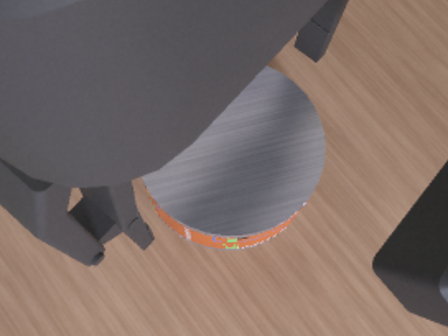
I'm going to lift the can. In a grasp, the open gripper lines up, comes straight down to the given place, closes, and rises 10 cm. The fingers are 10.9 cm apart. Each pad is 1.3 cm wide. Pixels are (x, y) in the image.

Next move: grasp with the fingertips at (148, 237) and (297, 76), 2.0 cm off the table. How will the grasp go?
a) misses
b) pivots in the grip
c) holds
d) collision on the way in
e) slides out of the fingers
c
